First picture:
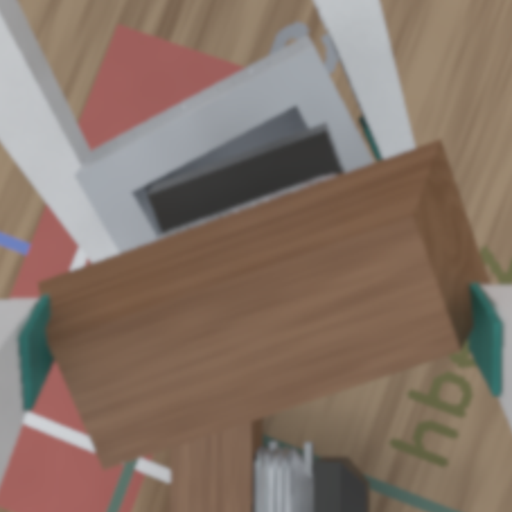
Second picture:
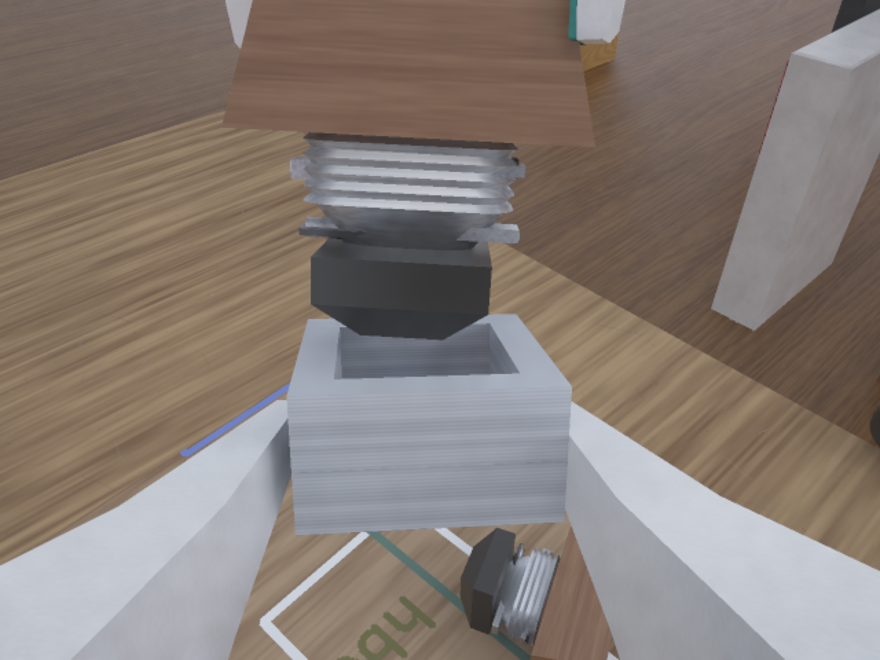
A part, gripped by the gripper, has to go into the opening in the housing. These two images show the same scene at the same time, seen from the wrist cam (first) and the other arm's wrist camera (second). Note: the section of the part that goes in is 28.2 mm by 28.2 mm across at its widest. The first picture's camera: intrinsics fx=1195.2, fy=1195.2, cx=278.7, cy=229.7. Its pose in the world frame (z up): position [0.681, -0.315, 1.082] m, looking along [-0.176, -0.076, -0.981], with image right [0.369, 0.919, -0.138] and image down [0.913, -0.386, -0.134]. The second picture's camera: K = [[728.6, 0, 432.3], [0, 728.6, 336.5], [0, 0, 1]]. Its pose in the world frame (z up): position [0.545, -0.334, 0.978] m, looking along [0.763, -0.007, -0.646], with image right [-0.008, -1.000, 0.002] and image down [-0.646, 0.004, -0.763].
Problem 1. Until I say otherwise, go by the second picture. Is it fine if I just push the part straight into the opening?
No. Swing the part's tail end 2.9 degrees left, pivoting on its tip. Roll it 7.5 degrees counterclockwise, as seen from its tail end. Move the part 2.9 mm right. Then guide it straight in.
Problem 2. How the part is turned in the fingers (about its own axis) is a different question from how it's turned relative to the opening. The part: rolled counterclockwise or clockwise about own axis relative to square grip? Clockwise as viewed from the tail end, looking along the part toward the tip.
Counterclockwise
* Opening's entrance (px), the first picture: [257, 229]
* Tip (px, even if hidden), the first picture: [273, 227]
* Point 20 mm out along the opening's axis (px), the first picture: [257, 261]
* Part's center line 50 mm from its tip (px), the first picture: [256, 325]
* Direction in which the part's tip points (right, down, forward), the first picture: [0.04, -0.24, 0.97]
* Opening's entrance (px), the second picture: [421, 348]
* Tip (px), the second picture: [404, 325]
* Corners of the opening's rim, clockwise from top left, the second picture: [339, 327], [489, 323], [520, 373], [333, 379]
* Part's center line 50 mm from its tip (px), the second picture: [416, 24]
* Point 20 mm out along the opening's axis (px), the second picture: [420, 238]
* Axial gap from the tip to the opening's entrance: 4.3 mm
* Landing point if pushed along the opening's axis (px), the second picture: [404, 348]
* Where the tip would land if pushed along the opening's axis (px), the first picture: [273, 221]
